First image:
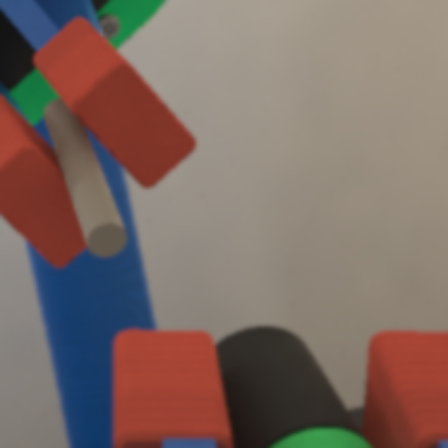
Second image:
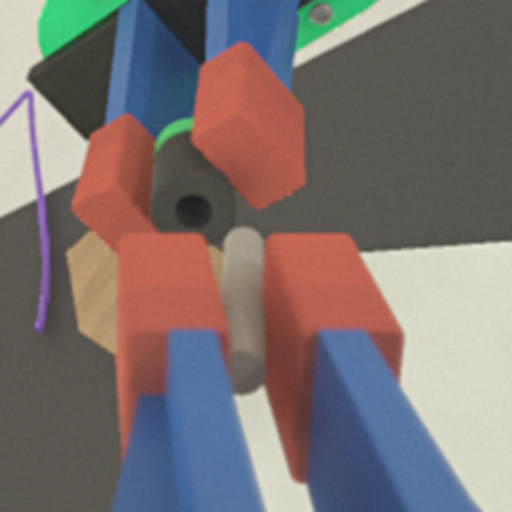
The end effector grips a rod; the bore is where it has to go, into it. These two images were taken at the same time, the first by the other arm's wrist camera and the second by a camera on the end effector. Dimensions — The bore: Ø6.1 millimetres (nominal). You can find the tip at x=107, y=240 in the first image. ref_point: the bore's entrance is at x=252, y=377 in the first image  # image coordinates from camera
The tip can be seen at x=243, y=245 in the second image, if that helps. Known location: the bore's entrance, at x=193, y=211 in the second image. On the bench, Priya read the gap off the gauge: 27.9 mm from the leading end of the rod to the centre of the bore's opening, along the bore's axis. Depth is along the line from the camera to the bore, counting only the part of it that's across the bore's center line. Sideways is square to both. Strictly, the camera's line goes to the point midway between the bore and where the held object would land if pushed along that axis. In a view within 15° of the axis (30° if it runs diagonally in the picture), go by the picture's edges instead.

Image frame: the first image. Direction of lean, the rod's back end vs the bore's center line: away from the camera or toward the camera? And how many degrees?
toward, 6°

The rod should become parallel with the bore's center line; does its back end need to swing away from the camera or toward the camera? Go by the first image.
away
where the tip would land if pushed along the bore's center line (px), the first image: x=158, y=363
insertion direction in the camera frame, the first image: [0.18, 0.43, -0.88]
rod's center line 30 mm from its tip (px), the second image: x=241, y=355

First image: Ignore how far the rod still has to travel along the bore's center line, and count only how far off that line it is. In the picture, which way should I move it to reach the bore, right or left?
right

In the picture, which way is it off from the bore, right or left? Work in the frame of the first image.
left
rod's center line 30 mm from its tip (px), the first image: x=65, y=125
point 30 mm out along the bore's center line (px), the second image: x=194, y=311

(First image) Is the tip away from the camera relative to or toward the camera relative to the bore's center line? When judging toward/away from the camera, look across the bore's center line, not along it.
toward

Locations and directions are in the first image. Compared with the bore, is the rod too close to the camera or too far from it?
Too close
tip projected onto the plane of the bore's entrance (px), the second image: x=235, y=160
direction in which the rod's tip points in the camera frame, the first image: [0.19, 0.53, -0.83]
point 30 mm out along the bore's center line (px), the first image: x=183, y=247

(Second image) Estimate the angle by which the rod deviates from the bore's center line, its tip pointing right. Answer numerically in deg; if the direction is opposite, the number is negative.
3

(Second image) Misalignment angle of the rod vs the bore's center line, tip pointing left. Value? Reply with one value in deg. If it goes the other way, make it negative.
-3
